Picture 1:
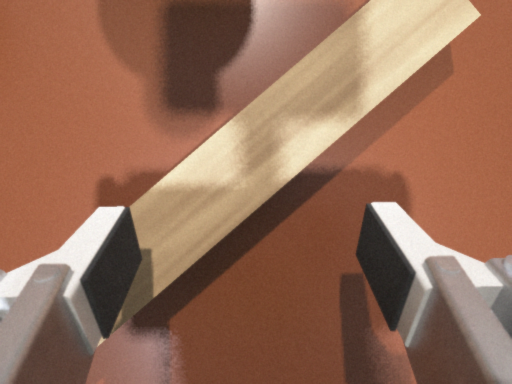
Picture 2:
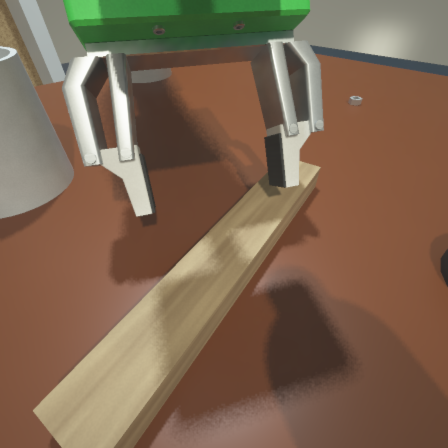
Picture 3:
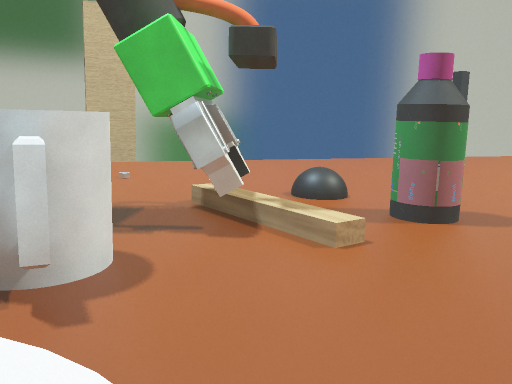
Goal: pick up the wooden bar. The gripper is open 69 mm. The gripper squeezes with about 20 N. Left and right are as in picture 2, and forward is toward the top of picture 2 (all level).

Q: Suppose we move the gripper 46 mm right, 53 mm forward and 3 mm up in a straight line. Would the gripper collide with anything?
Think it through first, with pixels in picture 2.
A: Path of the gripper's tip: [218, 197] to [286, 145]
Height above the table: 30 mm to 33 mm
Nothing is in the way.
Answer: No
